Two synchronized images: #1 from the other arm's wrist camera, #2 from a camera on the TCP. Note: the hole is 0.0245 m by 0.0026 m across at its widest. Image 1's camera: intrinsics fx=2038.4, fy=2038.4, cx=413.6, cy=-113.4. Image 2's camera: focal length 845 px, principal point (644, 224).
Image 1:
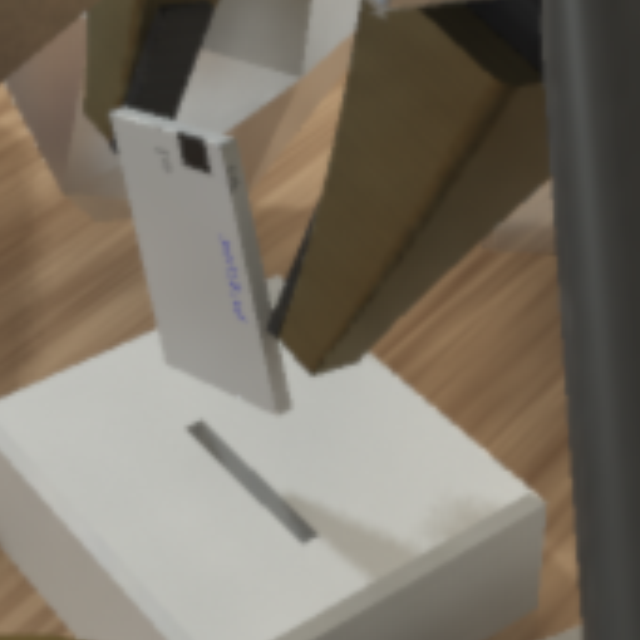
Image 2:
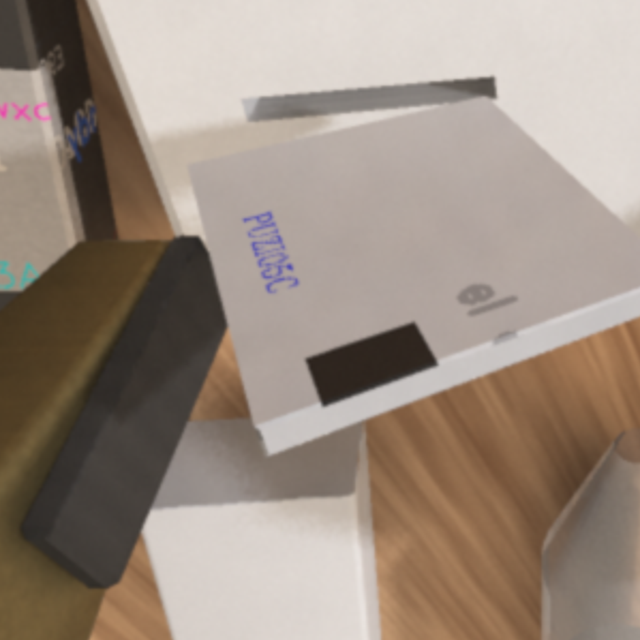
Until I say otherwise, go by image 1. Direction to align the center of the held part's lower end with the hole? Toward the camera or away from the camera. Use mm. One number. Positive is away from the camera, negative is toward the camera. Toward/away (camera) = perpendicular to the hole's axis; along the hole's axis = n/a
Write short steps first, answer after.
Image 1: leading end at (226, 386), hole at (250, 479)
Image 2: leading end at (349, 138), hole at (372, 98)
Let g be the gap along the axis, d the offset away from image 1's camera, and s the offset to the right in image 1
s ≈ -2.7 mm
In image 1 it looks 10.3 mm out along the axis: 0.74 g + 0.68 d = 10.3
In image 2 it looks -1.3 mm across the axis (right is positive): 0.97 d - 0.26 s = -1.3
Solving: g = 15.8 mm, d = -2.1 mm
=> +2.1

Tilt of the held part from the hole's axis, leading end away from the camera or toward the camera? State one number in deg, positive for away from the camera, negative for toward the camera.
-16

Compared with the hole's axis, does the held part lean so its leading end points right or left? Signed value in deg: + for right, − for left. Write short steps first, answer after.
Leading end at (226, 386)
30 mm back along its center line: (174, 141)
If it were straight, that would be at (226, 168)
The difference has a component of 53.6 px left
At about 9.16 px/mm, that's 53.6 / 9.16 = 5.9 mm
Its back end leans asin(5.9 / 30) = 11° that way, so its leading end points right
=> +11

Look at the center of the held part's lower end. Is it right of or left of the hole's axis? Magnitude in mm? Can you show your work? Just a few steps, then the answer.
Leading end at (226, 386), hole at (250, 479)
Gap along the axis ≈ 15.9 mm
Pushed straight in, it lands at (227, 492)
Its miss has a component of 23.1 px left
Scale that way ≈ 8.47 px/mm
Offset = 23.1 / 8.47 = 2.7 mm
=> left, 2.7 mm

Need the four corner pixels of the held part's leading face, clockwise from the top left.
(165, 365), (180, 358), (292, 410), (277, 418)

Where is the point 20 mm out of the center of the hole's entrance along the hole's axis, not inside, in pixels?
(250, 346)

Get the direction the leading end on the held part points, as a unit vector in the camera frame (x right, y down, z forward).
[0.18, 0.96, 0.20]

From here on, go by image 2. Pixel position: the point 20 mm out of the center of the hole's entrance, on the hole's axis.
(354, 198)

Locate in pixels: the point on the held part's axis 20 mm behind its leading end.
(424, 253)

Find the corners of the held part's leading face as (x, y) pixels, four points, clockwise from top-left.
(186, 163), (485, 94), (488, 116), (194, 187)

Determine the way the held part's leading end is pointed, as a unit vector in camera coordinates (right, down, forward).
[-0.50, -0.45, 0.74]

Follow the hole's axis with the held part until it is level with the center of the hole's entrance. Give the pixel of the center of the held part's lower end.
(365, 66)

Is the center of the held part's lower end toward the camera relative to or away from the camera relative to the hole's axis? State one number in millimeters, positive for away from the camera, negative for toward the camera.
-3.1

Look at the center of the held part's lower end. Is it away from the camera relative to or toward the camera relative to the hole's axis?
toward
